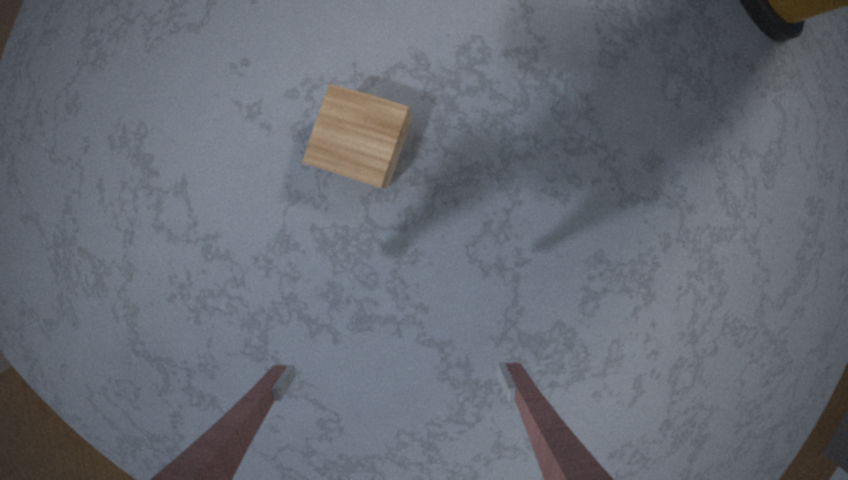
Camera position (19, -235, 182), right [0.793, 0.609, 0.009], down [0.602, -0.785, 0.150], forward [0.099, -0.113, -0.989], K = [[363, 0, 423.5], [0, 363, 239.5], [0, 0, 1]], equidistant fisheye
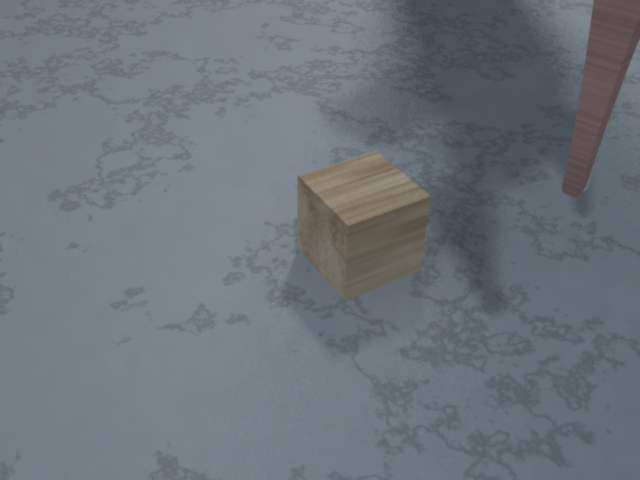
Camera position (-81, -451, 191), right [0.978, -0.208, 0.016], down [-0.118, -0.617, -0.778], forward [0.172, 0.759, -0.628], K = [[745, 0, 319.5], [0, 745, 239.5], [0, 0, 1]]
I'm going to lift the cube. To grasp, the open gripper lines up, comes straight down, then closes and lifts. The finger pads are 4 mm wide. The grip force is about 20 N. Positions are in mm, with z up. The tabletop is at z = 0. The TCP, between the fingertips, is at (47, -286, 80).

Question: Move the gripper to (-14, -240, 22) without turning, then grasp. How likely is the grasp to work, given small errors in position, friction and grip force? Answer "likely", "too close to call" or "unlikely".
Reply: likely
